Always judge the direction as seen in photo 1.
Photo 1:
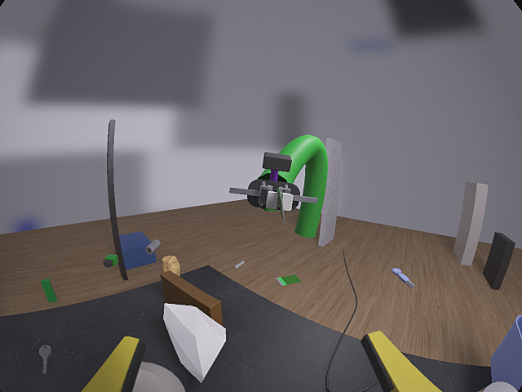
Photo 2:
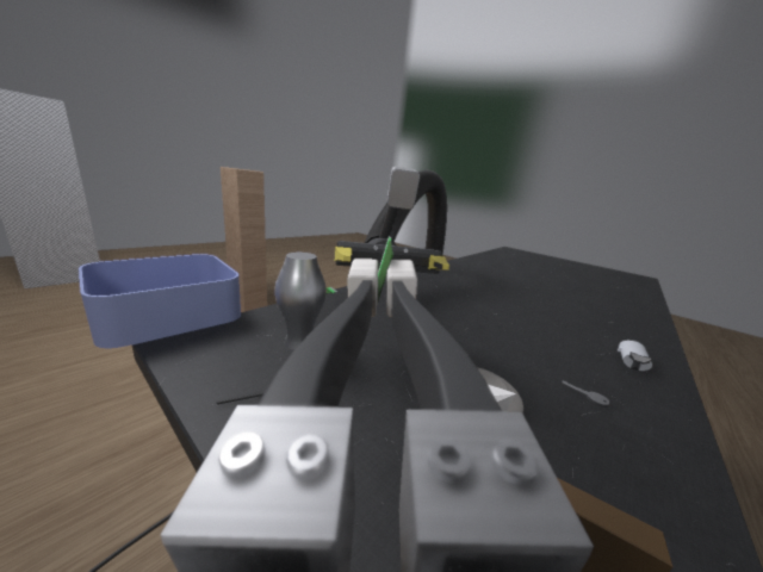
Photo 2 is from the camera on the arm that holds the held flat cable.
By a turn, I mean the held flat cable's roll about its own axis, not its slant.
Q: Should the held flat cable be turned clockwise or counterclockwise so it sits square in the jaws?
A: Clockwise

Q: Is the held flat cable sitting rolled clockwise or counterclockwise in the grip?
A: Counterclockwise
